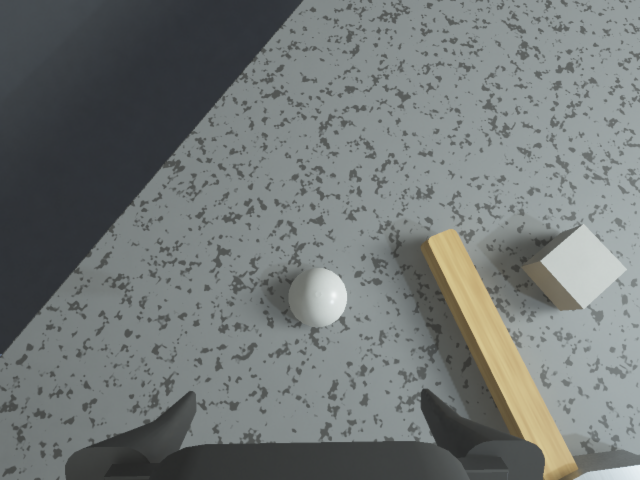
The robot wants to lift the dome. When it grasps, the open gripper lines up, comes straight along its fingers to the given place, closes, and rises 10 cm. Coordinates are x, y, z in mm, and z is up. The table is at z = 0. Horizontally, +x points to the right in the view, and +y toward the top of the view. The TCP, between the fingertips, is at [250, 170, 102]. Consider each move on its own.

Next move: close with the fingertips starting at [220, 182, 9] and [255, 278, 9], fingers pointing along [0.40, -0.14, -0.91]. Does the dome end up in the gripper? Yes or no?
No

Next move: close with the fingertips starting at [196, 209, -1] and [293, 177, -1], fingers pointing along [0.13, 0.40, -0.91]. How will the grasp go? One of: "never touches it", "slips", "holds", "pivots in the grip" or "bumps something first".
bumps something first
